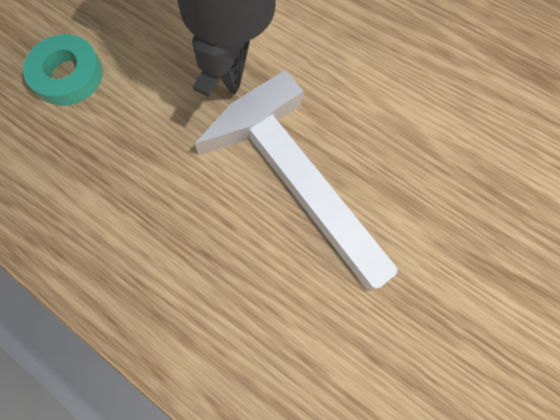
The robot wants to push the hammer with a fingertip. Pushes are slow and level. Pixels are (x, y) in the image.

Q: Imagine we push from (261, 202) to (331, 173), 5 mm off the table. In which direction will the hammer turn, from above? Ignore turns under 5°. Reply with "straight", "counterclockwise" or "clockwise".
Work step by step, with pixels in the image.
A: In the image, it goes mostly right.
The center of mass is at (261, 119).
The push's line passes below the center of mass.
Pushing right, below the center of mass, turns it counterclockwise.
Answer: counterclockwise
